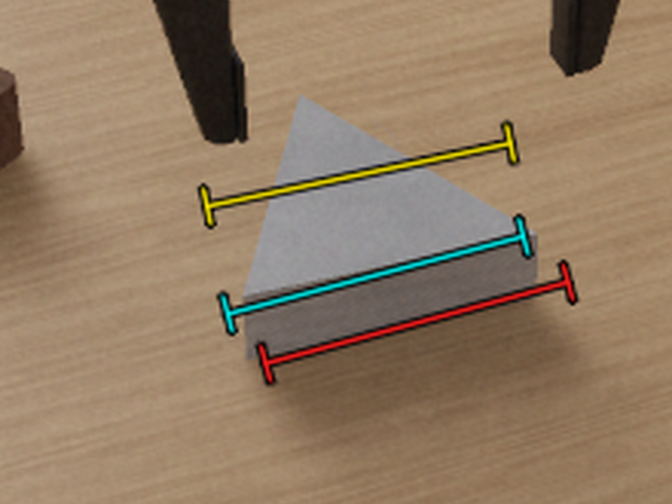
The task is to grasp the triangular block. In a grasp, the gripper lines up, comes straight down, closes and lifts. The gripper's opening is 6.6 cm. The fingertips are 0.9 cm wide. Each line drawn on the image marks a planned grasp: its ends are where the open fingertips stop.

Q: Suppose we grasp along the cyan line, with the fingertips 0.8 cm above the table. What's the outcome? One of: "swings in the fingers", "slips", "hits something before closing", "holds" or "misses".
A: holds
